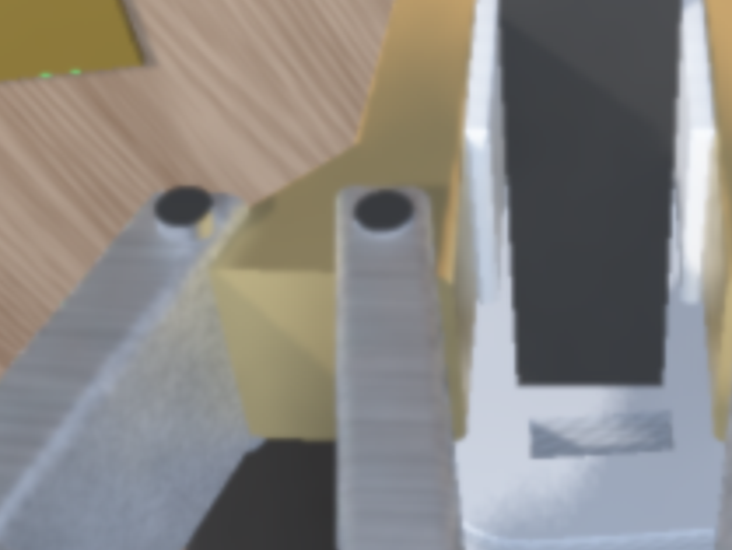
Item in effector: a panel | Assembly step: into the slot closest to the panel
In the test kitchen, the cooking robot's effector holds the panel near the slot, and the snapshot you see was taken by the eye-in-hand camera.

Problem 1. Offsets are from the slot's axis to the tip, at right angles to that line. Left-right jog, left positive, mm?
-1.0 mm
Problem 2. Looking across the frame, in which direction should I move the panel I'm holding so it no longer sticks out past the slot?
To the right.
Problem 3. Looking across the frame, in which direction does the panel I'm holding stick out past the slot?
To the left.
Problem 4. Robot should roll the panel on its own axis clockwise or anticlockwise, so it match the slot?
anticlockwise
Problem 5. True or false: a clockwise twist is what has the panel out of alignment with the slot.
True
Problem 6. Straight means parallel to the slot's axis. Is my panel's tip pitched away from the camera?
No.
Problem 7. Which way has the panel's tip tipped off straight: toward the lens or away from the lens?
Toward the lens, by 3°.
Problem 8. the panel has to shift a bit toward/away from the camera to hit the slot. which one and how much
toward, 1.1 mm
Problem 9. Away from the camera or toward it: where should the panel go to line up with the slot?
Toward it
